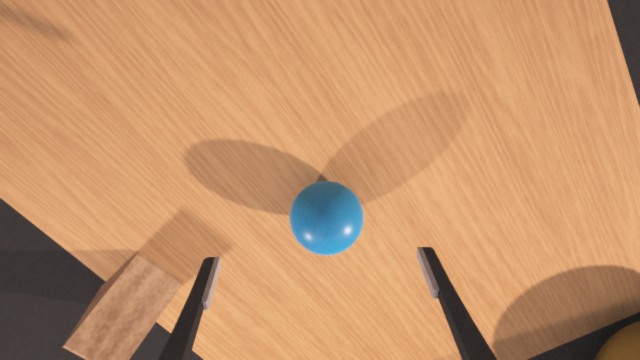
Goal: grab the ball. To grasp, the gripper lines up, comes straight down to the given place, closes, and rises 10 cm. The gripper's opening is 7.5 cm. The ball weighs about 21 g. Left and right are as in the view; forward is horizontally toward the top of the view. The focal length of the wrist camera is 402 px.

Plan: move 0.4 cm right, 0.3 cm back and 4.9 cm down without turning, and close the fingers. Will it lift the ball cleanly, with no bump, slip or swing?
No.
